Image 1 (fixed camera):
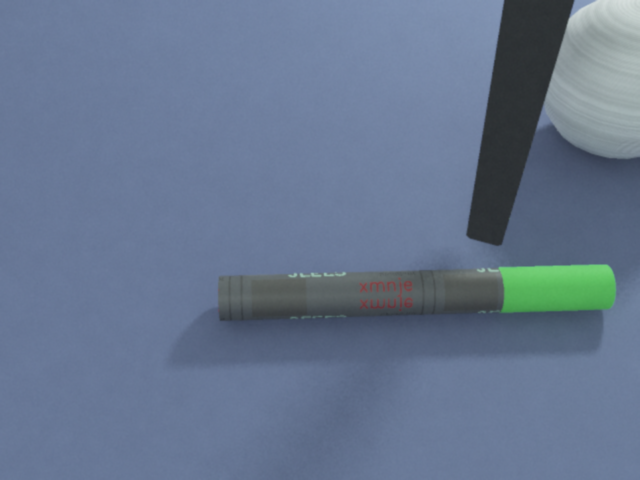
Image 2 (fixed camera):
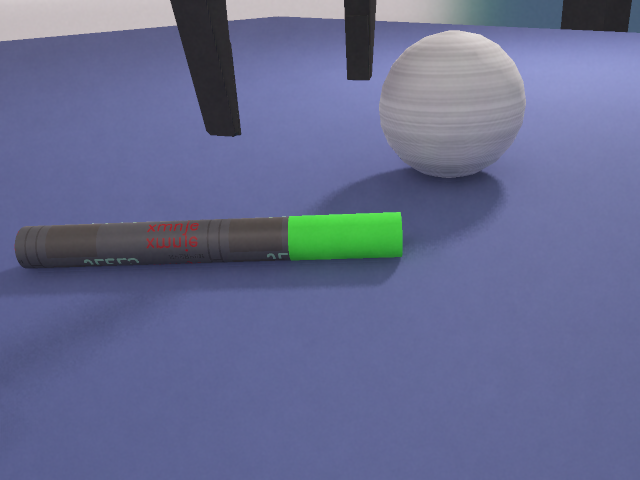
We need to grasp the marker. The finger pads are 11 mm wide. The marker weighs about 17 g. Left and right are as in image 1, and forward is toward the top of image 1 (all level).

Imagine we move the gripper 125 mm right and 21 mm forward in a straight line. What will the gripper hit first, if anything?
The ball
